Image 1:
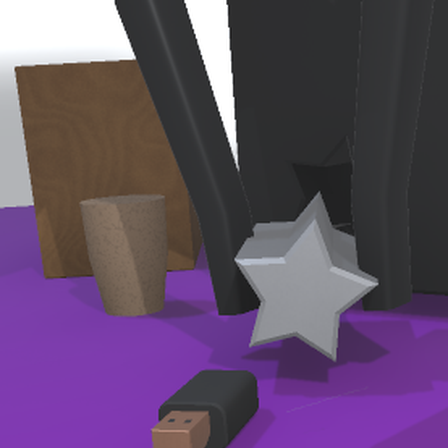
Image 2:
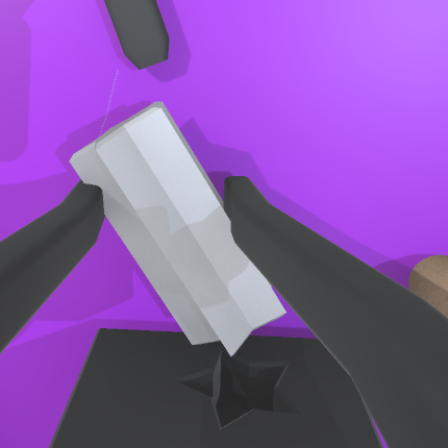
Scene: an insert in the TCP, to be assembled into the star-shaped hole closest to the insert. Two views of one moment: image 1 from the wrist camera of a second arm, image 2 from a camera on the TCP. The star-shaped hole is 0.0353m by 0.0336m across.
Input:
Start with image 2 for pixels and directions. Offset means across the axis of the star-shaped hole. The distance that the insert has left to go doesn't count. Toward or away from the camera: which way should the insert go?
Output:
Toward the camera
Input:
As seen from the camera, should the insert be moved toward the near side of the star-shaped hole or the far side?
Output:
near
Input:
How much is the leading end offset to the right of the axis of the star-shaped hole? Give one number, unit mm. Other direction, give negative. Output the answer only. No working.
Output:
0
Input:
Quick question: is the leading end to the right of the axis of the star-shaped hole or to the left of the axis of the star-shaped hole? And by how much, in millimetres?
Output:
0 mm
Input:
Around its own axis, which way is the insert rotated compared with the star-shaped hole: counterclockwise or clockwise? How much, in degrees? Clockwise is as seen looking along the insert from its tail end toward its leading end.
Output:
Counterclockwise, 6°
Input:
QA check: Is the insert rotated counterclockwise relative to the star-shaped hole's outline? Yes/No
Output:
Yes
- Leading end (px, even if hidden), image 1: (309, 250)
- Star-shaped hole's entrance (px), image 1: (331, 199)
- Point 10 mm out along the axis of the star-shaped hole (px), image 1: (314, 203)
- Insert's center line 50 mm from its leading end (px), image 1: (305, 278)
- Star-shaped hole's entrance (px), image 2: (240, 383)
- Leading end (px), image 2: (241, 321)
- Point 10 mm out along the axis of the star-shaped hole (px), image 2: (241, 354)
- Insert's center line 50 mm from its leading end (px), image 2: (160, 194)
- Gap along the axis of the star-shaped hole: 13 mm
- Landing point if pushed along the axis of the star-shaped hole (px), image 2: (240, 356)
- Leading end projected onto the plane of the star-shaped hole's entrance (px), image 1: (331, 244)
